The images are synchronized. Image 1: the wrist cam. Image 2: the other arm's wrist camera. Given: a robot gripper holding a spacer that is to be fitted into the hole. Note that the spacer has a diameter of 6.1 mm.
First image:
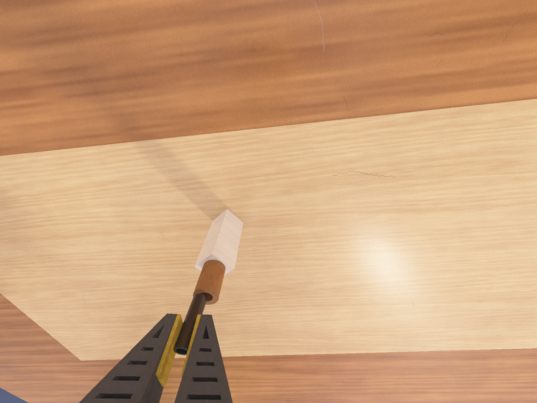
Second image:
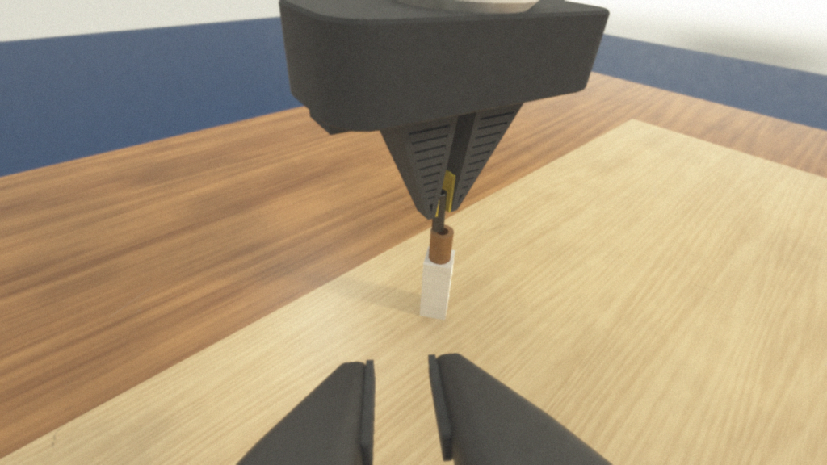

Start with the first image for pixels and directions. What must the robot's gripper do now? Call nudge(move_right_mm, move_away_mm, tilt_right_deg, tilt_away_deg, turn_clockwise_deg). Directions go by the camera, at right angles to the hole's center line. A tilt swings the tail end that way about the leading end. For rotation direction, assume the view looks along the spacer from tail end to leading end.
nudge(2.1, 0.7, 2, 0, 0)
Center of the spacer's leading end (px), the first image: [200, 298]
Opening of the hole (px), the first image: [205, 297]
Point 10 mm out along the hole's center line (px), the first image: [199, 318]
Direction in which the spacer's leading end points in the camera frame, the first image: [0.05, -0.53, 0.85]
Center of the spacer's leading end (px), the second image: [437, 228]
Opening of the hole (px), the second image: [442, 231]
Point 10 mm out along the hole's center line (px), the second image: [443, 214]
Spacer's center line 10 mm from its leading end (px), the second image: [438, 211]
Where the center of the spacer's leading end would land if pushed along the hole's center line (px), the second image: [437, 231]
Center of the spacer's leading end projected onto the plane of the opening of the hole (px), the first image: [201, 295]
